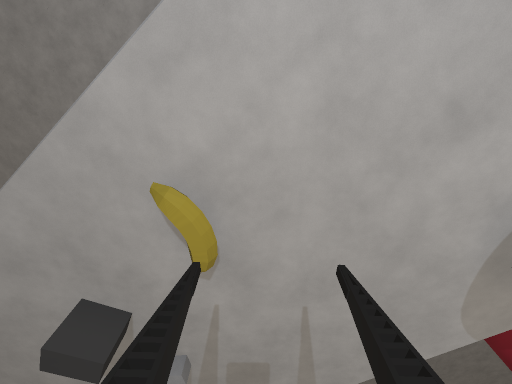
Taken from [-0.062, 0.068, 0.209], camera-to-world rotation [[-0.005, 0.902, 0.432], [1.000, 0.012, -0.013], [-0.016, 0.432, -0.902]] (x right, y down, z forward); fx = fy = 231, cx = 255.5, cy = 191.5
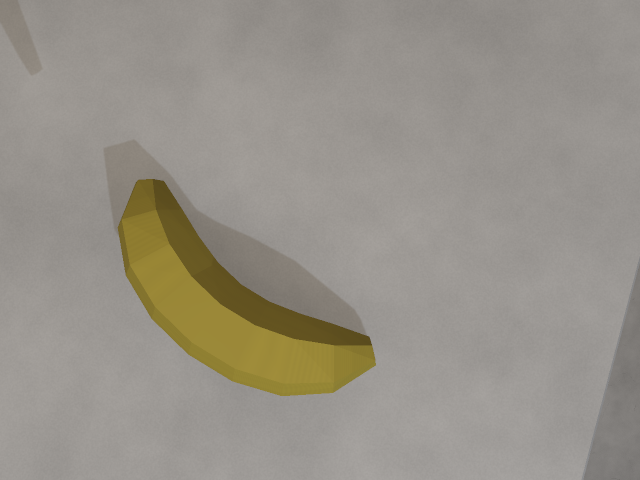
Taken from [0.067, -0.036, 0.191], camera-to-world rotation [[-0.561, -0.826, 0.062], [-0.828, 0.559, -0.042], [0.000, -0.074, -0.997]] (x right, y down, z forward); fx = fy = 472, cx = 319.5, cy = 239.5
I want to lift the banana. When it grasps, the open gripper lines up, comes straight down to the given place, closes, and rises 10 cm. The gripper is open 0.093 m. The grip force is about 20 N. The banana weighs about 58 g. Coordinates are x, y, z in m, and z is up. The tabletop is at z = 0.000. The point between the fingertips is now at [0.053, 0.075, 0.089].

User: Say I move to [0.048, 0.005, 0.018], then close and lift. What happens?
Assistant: It slips out of the fingers as they lift.
